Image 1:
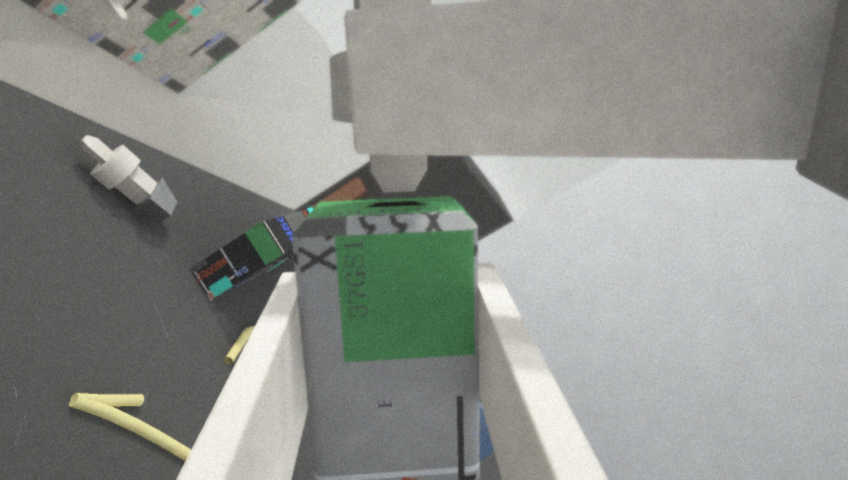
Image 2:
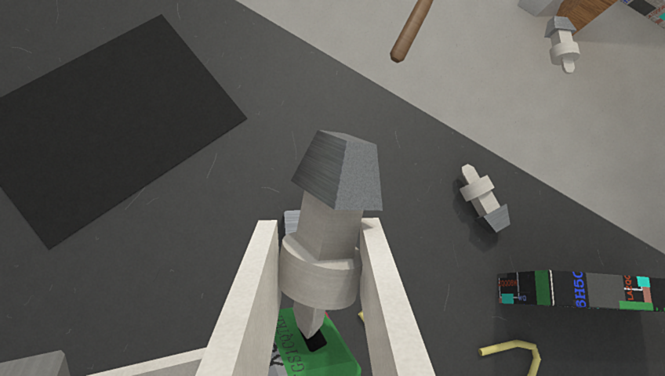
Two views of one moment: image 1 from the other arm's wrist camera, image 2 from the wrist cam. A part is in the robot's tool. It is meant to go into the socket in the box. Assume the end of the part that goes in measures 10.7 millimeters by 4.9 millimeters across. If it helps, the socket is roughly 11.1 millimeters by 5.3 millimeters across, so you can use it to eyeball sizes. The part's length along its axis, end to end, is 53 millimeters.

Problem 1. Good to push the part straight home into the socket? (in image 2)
Not yet. Swing the part's rear end 7° to the left, pivoting on its leading end. Roll it 10° clockwise, as seen from its rear end. Move the part 2.0 mm to the right and 1.4 mm away from the viewer. Then slide it straight in.

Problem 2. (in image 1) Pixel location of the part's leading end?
(397, 191)

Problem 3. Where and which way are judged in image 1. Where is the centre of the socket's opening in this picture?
(395, 203)

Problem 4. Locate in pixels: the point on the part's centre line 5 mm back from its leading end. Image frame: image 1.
(396, 165)

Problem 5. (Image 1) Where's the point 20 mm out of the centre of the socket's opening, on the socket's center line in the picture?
(390, 97)

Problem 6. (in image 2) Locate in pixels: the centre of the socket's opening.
(313, 337)

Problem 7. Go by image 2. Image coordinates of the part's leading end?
(306, 331)

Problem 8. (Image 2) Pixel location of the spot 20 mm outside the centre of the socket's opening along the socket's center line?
(318, 270)

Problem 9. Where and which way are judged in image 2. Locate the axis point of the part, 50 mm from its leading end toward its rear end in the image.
(343, 148)

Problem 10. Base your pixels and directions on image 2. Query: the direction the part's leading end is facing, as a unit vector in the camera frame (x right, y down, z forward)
[-0.19, 0.95, 0.23]

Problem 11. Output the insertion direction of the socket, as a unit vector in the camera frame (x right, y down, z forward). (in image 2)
[-0.07, 0.96, 0.27]

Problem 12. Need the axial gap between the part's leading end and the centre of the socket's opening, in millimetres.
2.7 mm

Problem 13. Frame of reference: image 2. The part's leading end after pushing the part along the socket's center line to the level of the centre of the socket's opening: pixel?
(305, 340)

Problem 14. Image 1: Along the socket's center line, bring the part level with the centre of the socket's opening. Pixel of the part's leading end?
(398, 205)

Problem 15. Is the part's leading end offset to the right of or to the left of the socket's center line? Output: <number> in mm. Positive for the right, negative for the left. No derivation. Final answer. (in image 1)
0.6
